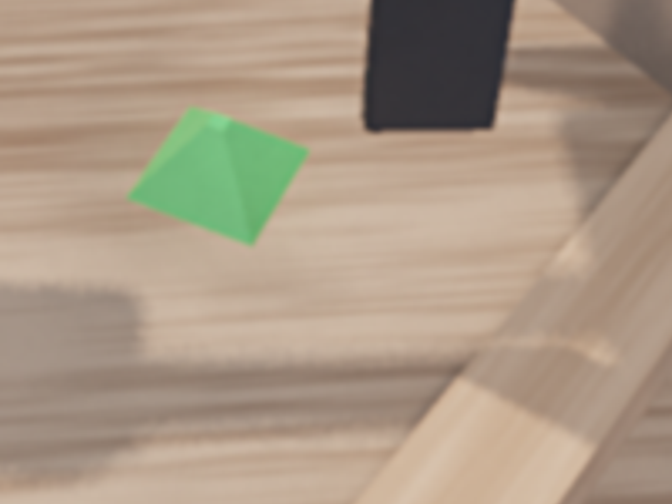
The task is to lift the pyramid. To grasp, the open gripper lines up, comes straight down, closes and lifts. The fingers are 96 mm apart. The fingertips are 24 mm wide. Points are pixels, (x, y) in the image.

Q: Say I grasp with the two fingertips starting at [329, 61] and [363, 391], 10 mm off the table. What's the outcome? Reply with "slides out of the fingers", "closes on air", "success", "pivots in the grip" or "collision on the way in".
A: closes on air
